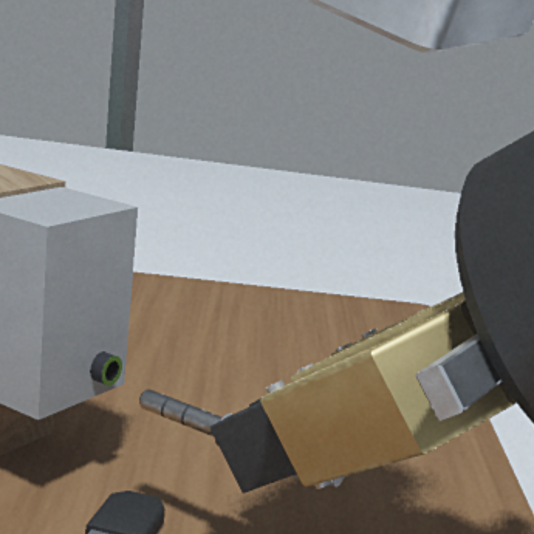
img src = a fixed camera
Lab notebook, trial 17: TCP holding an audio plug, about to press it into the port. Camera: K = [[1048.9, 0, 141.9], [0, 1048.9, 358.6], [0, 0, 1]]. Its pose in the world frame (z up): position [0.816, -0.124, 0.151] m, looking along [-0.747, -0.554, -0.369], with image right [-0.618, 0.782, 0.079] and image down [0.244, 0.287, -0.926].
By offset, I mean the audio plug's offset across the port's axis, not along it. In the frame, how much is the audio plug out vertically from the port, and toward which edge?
4.3 mm, toward the bottom edge
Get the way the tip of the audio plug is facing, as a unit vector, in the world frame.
[0.00, -1.00, 0.00]
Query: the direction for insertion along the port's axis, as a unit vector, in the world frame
[0.00, -1.00, 0.00]
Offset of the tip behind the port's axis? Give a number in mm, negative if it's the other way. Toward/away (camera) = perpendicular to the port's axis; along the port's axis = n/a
-5.2
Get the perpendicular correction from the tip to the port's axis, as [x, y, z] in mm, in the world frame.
[-6.6, 0.0, 1.3]
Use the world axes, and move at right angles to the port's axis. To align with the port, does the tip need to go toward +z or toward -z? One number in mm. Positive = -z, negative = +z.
-1.3
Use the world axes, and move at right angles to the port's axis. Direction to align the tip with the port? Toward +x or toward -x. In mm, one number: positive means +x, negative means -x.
-6.6
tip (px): [143, 397]
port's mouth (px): [112, 370]
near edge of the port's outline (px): [106, 368]
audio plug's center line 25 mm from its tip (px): [210, 424]
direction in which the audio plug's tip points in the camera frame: [-0.78, -0.29, 0.55]
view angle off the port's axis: 55°
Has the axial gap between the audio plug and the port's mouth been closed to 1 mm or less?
no
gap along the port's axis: 18.2 mm
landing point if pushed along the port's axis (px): [98, 380]
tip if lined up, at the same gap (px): [157, 388]
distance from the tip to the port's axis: 6.7 mm
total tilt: 0°
